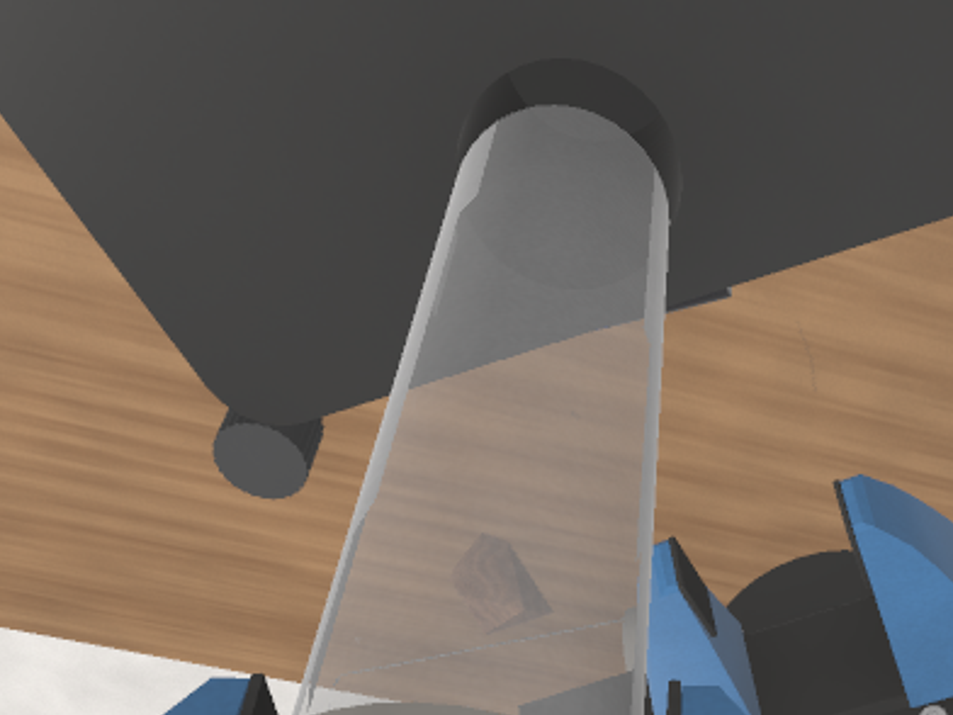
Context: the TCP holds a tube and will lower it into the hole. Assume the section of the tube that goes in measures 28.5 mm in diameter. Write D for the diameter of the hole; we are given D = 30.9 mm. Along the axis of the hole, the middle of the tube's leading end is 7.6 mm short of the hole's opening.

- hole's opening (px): (568, 183)
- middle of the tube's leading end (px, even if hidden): (562, 216)
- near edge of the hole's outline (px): (590, 62)
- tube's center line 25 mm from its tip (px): (544, 319)
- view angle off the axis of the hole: 25.3°
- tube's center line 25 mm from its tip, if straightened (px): (543, 319)
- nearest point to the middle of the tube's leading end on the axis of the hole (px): (563, 210)
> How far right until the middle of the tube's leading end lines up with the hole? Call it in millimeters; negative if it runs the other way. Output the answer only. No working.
0.1
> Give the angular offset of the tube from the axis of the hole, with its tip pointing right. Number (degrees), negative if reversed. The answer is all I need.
-0.2
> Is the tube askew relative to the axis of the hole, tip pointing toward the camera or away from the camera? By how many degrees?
0.1° toward
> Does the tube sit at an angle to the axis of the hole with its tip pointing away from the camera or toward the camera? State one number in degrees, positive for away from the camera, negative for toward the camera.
-0.1
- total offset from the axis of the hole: 0.9 mm
